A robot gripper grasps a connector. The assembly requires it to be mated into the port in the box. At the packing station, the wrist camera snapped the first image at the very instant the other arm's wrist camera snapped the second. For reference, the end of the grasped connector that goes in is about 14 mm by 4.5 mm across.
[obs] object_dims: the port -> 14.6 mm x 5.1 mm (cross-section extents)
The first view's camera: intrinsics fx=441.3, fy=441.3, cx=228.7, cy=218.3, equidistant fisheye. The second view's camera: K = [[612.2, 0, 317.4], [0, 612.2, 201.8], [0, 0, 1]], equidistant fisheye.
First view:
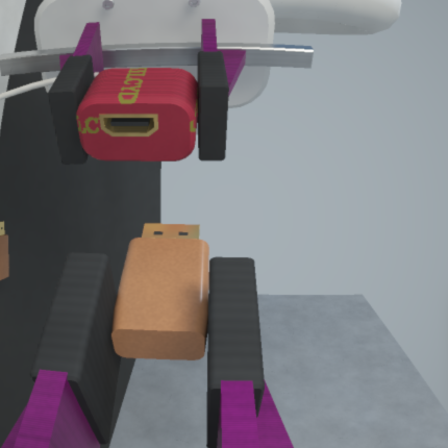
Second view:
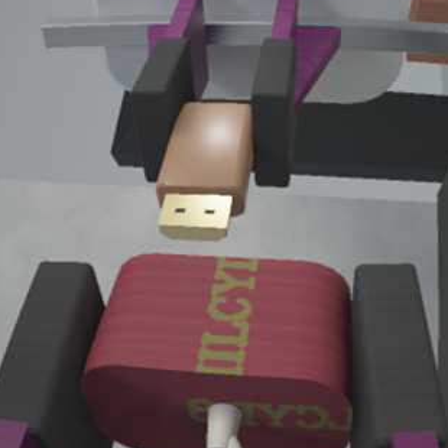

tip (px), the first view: (172, 230)
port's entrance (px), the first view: (129, 125)
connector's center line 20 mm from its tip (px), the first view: (165, 284)
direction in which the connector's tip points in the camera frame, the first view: [-0.03, -0.57, 0.82]
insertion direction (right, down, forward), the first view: [-0.02, -0.68, 0.73]
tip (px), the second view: (192, 234)
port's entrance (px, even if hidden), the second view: (243, 292)
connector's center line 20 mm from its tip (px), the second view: (207, 166)
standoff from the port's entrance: 28.2 mm
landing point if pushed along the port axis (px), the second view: (164, 343)
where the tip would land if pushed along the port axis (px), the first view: (179, 165)

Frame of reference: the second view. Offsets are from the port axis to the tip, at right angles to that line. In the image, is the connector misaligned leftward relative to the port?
Yes

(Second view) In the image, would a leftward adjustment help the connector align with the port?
No

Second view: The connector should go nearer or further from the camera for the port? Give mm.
Nearer, 17.0 mm.

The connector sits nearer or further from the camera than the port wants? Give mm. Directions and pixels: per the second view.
Further, 17.0 mm.

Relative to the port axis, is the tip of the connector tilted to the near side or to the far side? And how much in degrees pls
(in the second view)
8° to the far side

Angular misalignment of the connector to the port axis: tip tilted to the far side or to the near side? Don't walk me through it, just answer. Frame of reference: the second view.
far side

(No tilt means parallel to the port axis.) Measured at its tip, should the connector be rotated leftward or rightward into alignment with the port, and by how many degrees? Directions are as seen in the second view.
Leftward, 2°

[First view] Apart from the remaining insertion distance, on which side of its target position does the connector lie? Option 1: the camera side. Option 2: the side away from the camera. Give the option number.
2

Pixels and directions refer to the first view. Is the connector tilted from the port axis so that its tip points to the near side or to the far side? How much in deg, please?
8° to the far side
